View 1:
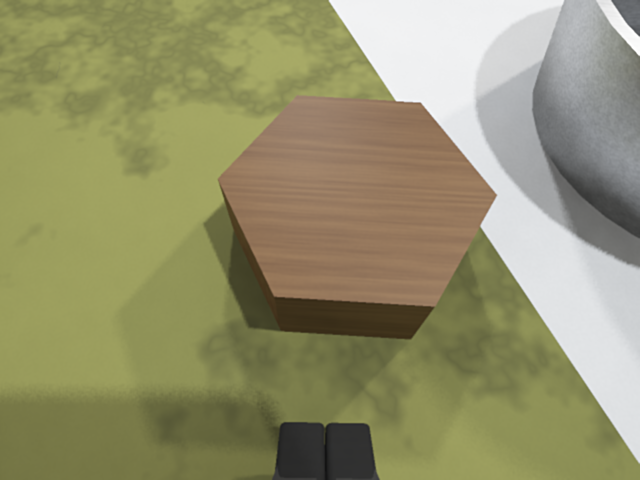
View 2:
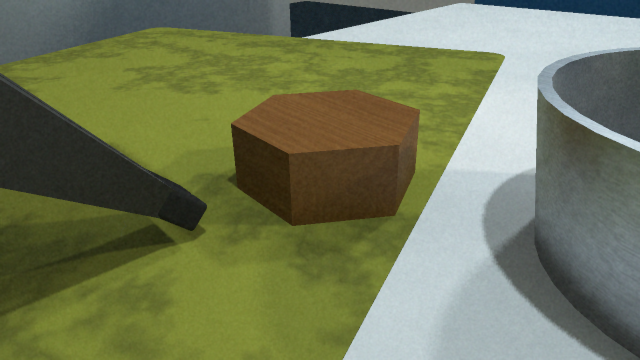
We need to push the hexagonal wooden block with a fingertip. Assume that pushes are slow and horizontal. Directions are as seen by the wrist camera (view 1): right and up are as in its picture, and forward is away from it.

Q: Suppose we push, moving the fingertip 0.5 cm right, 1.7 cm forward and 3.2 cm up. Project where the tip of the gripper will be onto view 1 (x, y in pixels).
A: (343, 280)

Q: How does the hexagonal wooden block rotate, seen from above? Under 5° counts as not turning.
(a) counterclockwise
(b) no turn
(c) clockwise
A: b
